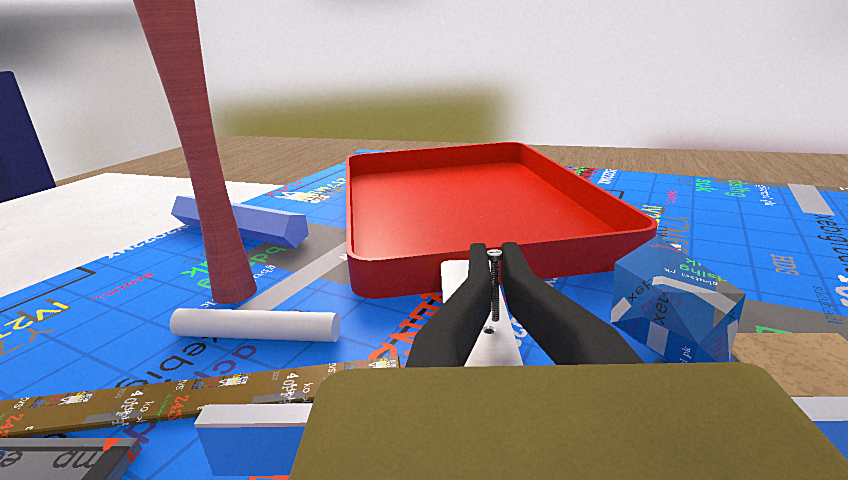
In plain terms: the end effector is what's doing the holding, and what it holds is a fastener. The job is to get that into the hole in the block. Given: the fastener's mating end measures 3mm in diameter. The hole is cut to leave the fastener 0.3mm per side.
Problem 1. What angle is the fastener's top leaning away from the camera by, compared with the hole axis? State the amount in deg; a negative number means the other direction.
4
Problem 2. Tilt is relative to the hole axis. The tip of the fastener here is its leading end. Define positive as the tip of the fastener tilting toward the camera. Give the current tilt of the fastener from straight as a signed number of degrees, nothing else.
4
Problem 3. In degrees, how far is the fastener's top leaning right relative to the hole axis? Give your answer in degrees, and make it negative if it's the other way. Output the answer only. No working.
-2
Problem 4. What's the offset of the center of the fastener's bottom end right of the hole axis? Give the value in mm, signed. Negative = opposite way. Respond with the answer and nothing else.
2.2
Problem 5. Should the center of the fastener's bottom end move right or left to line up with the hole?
Left
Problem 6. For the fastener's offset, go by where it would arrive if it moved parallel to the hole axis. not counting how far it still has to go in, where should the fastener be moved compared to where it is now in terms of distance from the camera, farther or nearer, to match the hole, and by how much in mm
nearer, 2.5 mm
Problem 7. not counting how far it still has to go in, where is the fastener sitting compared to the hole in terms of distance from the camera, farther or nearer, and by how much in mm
farther, 2.5 mm
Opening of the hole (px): (489, 329)
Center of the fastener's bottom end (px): (495, 319)
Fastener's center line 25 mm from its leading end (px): (494, 254)
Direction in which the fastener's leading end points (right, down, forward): [0.06, 0.94, 0.34]
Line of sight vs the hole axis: 55 degrees
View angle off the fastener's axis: 60 degrees
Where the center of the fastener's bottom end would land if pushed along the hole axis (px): (495, 326)
